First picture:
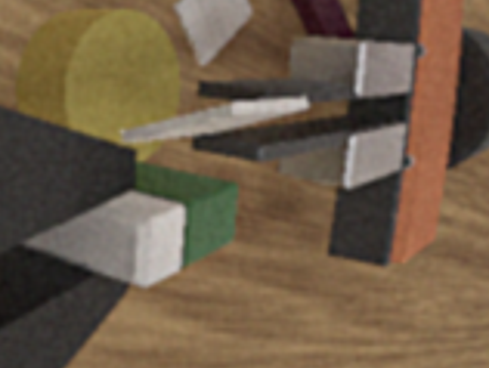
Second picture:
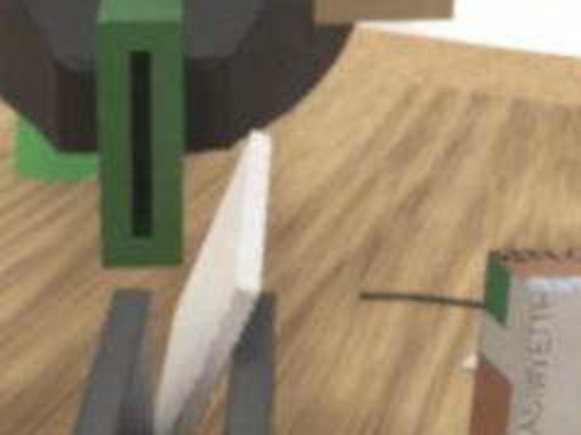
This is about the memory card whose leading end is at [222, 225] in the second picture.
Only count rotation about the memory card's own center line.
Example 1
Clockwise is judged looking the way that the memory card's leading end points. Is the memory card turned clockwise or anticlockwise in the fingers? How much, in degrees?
21 degrees clockwise

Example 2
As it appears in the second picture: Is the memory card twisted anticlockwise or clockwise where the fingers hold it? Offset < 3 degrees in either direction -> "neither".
clockwise

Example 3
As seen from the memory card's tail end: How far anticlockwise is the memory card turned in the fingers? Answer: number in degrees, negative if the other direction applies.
-21
